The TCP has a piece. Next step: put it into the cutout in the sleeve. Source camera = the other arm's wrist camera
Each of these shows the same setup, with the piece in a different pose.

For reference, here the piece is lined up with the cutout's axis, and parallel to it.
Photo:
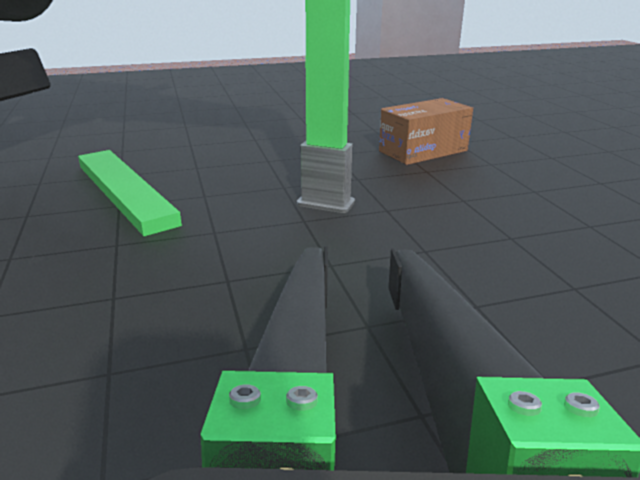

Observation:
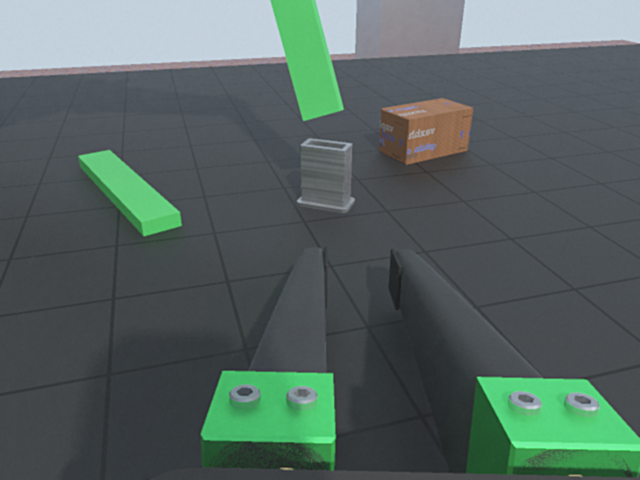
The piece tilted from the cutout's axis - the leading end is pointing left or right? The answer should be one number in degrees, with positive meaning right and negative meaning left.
+16
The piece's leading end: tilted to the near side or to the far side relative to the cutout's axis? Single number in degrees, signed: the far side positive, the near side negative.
-15
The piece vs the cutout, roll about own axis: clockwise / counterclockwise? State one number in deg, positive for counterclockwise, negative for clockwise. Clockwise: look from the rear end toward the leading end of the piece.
+6
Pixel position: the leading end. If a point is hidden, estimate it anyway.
[323, 115]
